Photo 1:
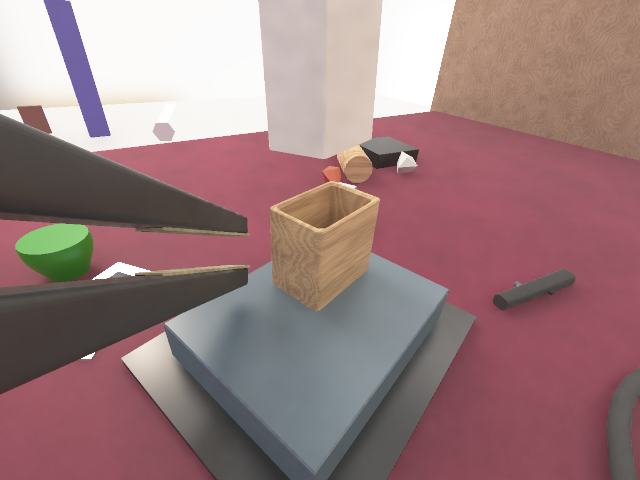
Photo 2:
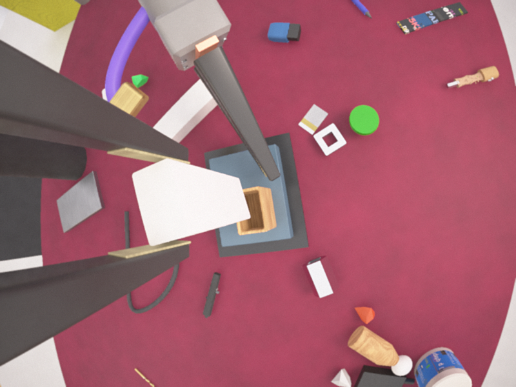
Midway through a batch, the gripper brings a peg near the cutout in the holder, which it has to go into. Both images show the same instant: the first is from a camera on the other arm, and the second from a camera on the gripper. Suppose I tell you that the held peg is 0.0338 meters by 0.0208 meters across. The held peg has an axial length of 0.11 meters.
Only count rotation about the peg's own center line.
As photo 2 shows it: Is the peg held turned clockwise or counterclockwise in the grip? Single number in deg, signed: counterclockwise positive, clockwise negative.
16.6

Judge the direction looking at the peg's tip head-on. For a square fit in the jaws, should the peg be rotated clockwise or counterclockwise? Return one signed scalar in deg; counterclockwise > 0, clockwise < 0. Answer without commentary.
16.6

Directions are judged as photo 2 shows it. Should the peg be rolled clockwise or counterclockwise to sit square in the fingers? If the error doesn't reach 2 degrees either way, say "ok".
clockwise
